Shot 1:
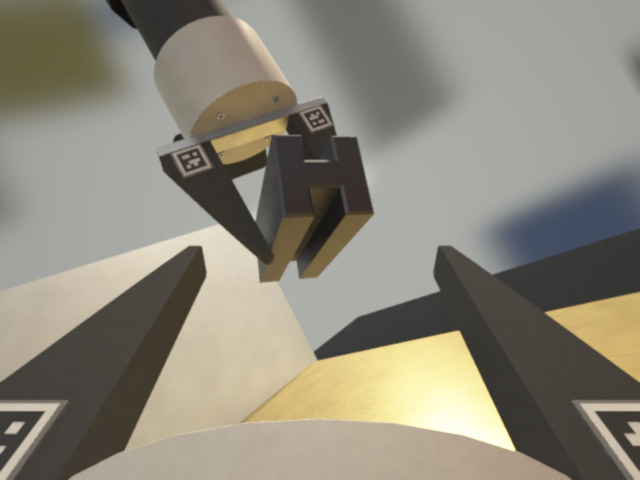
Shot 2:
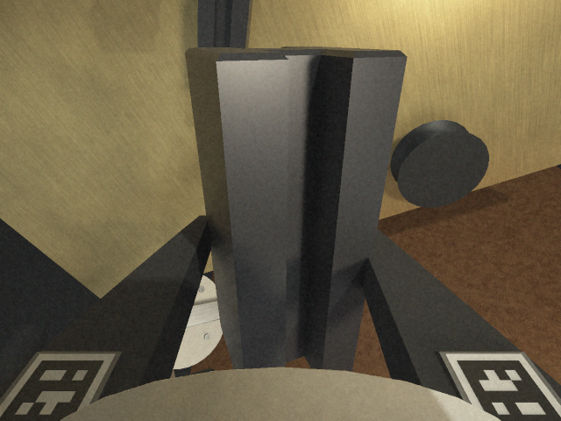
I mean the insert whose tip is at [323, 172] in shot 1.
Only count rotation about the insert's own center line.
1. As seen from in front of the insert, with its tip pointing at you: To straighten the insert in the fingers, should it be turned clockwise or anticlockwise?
anticlockwise
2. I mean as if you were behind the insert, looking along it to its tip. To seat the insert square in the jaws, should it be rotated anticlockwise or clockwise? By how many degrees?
22° clockwise
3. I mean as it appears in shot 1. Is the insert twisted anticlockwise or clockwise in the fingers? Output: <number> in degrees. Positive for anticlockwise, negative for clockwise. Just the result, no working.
-22
